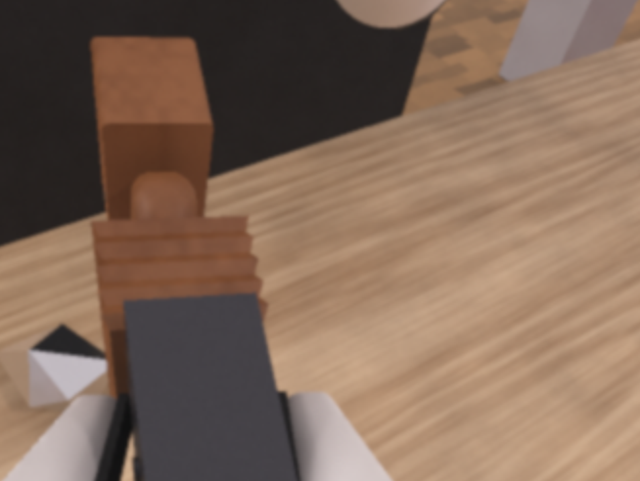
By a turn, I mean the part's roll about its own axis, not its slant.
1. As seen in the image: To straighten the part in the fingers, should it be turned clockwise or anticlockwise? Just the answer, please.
Anticlockwise

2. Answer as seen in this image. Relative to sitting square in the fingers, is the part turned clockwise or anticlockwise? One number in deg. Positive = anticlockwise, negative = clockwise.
-7
